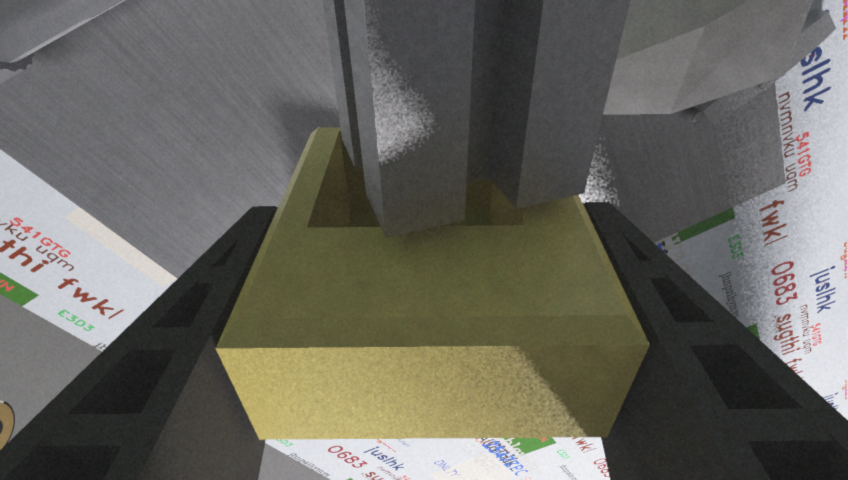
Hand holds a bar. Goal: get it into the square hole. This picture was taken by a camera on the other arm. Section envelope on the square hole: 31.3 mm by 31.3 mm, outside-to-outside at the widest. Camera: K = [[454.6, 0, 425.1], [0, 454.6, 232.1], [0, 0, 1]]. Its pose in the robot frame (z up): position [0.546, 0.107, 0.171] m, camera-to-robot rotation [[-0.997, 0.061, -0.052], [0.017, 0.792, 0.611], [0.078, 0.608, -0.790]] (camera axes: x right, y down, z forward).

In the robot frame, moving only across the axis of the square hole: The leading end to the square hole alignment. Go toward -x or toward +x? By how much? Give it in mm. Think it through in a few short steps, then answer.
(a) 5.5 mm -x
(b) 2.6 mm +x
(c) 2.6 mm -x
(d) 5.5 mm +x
Move to the right ≈ -5.7 mm, along [-1.00, 0.00, 0.09]
Move further from the camera ≈ 2.3 mm, along [-0.09, -0.01, -1.00]
x: -5.7 × -1.0 + 2.3 × -0.09 = 5.5 mm
So: d
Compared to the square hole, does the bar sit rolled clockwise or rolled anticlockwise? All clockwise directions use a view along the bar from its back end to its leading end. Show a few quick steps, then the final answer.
Across its leading end, its midline runs from (360, 180) to (532, 147)
Matched to the square hole, that would run from (358, 164) to (543, 162)
So it's rolled about 19° anticlockwise
So: anticlockwise
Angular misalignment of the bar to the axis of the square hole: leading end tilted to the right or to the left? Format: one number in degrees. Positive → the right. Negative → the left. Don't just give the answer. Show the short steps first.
Leading end at (450, 163)
20 mm back along its center line: (453, 33)
If it were straight, that would be at (453, 33)
The difference has a component of 0.0 px to the right
At about 7.4 px/mm, that's 0.0 / 7.4 = 0.0 mm
Its back end leans asin(0.0 / 20) = 0° that way
So: 0
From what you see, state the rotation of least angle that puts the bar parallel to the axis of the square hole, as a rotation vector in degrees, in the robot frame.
[0, 0, 0]
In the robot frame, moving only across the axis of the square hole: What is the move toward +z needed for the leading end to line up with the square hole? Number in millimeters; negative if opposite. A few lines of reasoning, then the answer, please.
Move to the right ≈ -5.7 mm, along [-1.00, 0.00, 0.09]
Move further from the camera ≈ 2.3 mm, along [-0.09, -0.01, -1.00]
z: -5.7 × 0.09 + 2.3 × -1.0 = -2.8 mm
So: -2.8
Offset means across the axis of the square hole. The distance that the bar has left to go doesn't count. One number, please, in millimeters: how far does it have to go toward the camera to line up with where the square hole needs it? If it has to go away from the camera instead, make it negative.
-2.3 mm
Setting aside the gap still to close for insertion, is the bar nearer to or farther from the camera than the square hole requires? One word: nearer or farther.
nearer
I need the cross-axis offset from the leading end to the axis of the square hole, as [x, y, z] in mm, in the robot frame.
[5.5, 0.0, -2.8]
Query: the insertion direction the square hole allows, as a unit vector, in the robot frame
[0.00, 1.00, -0.01]
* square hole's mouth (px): (416, 170)
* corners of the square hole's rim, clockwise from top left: (339, 131), (497, 128), (524, 225), (306, 227)
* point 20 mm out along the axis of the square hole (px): (412, 49)
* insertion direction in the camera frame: [0.02, 0.78, 0.62]
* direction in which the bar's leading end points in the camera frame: [0.02, 0.78, 0.62]
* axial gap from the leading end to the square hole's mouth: 2.7 mm
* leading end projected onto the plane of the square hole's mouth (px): (450, 177)
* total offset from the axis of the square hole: 6.2 mm
